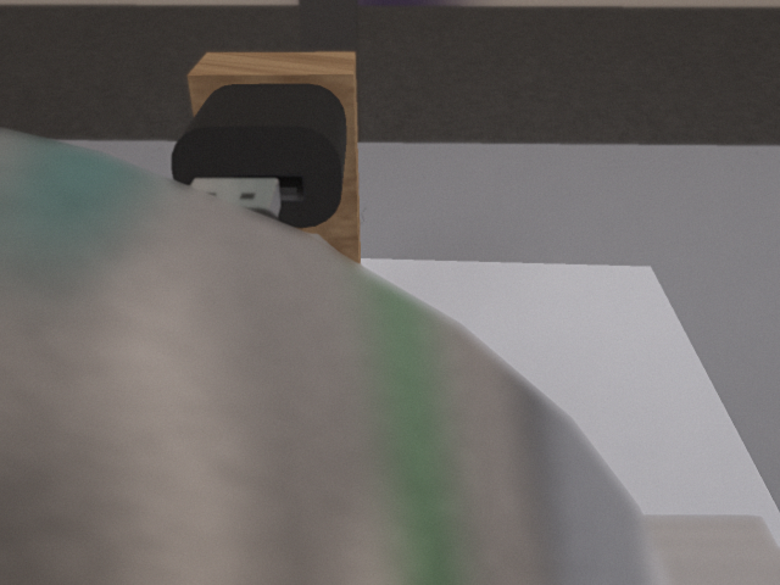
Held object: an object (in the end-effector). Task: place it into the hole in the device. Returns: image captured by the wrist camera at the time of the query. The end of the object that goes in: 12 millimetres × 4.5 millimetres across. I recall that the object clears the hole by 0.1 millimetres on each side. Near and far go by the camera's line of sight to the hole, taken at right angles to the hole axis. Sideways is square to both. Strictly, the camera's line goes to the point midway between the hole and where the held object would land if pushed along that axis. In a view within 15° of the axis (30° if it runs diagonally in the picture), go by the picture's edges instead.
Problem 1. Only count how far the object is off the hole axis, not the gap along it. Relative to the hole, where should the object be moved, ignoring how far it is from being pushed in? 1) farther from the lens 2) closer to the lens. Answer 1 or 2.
1
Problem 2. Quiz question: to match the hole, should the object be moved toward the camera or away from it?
Away from it
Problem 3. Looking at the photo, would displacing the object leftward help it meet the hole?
No
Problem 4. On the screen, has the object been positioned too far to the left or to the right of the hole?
It has been positioned too far to the left.
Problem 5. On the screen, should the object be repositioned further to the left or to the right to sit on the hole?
It should be repositioned further to the right.
